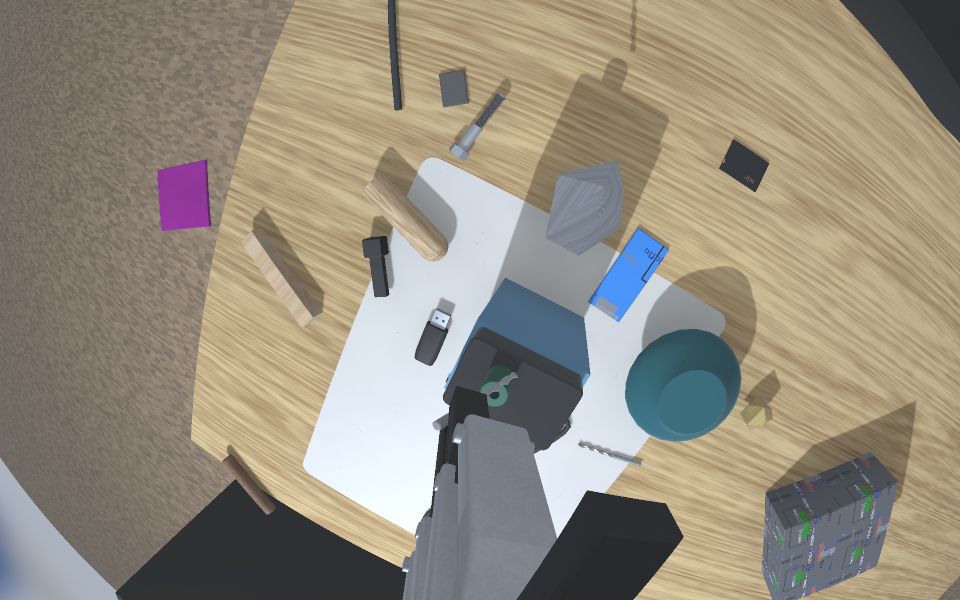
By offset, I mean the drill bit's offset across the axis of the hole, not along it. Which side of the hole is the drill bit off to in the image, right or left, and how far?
Right, 6.0 mm

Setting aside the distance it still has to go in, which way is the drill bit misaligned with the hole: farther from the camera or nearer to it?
Nearer

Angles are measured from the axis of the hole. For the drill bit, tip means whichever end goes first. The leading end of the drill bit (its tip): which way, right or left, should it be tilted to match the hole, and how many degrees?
Left, 20°

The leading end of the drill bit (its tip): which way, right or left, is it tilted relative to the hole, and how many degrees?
Right, 20°

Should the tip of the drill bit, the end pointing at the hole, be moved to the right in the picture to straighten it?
No
